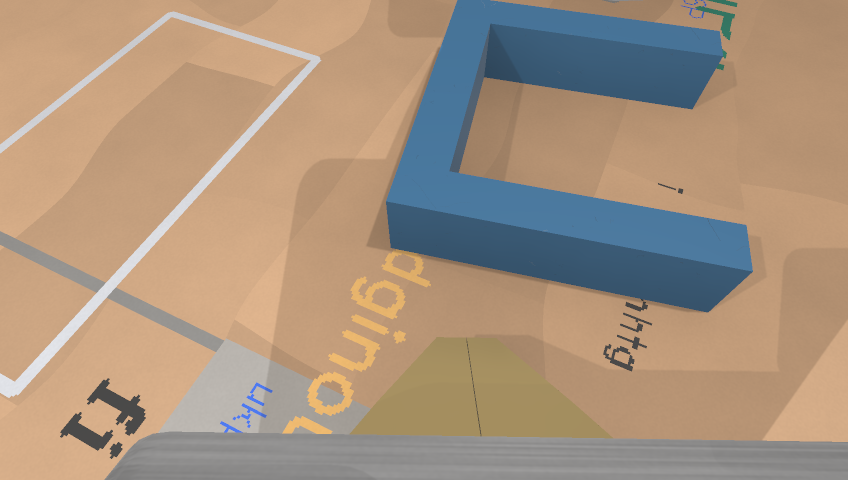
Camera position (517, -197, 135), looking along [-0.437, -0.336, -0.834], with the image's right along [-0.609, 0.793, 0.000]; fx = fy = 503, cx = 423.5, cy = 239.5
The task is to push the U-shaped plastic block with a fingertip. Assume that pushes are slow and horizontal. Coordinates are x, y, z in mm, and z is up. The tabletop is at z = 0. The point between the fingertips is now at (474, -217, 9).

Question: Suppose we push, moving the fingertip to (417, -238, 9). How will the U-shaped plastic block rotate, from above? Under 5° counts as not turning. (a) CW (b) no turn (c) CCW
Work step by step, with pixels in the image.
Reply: The push goes from (465, 357) to (513, 186).
In the image, it goes mostly up.
The center of mass is at (533, 126). Projected to the push's height, it's at (531, 133).
The push's line passes through the center of mass.
Pushing up, through the center of mass, slides it with almost no turn.
Answer: b
